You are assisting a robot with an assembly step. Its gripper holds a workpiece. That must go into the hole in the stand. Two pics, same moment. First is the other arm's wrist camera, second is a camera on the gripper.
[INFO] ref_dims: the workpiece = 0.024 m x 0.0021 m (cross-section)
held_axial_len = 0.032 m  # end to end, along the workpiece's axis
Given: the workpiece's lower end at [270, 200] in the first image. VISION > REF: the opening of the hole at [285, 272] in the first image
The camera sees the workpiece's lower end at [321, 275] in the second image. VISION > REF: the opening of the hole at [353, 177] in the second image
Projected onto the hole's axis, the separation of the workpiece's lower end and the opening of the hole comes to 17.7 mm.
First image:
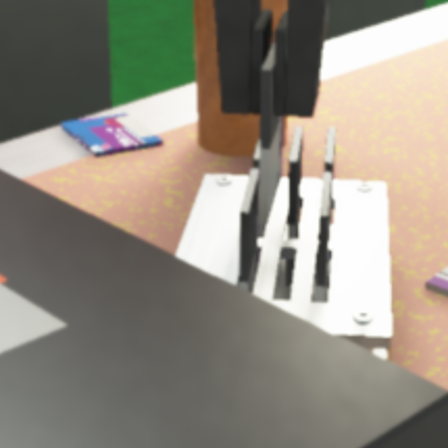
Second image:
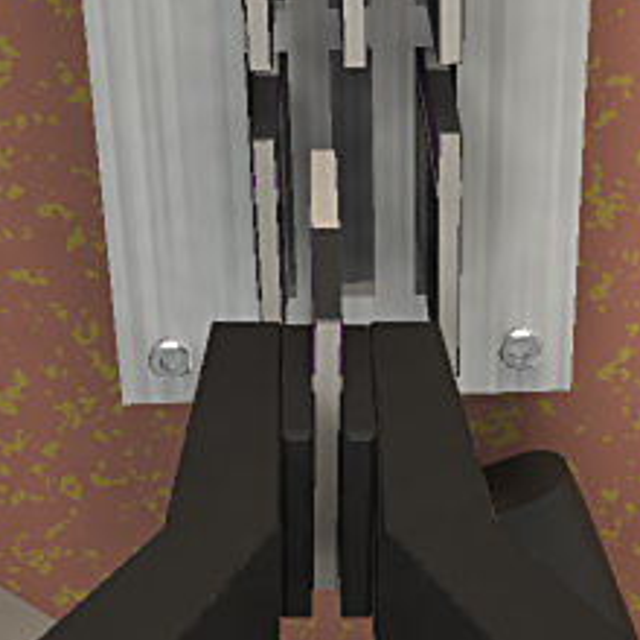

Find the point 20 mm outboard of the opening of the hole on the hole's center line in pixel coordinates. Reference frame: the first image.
[287, 188]
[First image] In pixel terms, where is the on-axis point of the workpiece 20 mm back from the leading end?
[272, 110]
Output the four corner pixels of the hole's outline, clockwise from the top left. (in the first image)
[280, 246], [298, 247], [290, 301], [271, 300]
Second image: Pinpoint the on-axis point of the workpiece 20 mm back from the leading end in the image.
[324, 384]
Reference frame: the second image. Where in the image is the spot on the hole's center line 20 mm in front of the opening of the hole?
[359, 266]
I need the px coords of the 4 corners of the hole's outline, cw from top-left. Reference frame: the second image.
[329, 50], [372, 48], [375, 296], [336, 297]
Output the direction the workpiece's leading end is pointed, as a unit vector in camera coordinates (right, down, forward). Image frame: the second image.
[0.00, -0.52, 0.85]
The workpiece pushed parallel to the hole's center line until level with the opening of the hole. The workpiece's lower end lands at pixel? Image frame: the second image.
[319, 196]
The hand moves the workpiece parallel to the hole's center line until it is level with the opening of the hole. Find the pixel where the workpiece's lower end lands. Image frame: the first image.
[269, 275]
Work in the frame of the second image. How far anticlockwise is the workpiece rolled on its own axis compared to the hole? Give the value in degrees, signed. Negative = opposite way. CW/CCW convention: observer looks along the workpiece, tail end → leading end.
-2.2
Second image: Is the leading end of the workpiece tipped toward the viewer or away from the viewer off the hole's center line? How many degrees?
0.0°
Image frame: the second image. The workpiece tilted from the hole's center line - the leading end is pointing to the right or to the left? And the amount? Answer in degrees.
0.0°
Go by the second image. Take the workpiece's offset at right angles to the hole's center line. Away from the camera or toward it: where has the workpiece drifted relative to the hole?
Away from it
